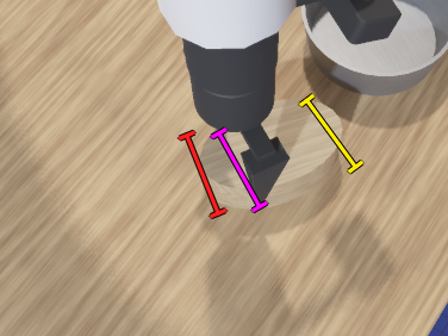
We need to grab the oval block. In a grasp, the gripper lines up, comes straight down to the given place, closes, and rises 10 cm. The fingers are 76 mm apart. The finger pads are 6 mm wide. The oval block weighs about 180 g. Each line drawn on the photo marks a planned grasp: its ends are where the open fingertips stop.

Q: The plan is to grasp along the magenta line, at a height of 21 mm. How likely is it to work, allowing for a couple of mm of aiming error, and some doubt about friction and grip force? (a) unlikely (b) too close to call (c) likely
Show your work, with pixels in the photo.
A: Open fingertips: (218, 133) and (259, 206)
Way in: clear.
The fingers overlap it by 20 mm from their tips.
Width at the pads: 67 mm
Once gripped, the pads press on it about 15° from head-on.
Weight: about 180 g
Center of mass: (271, 153), 31 mm horizontally from the middle of where it's gripped
The pads can hold that.
Answer: c
